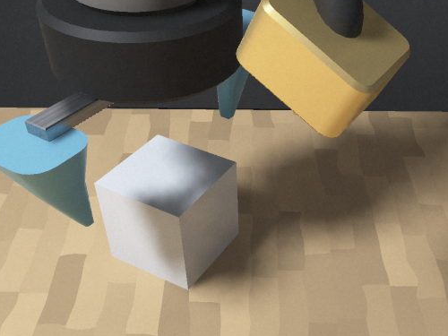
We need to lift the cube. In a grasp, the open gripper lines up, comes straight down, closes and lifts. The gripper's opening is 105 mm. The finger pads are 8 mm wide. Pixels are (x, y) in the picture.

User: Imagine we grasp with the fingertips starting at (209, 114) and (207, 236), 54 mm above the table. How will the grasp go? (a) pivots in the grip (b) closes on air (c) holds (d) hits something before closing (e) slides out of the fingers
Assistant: b
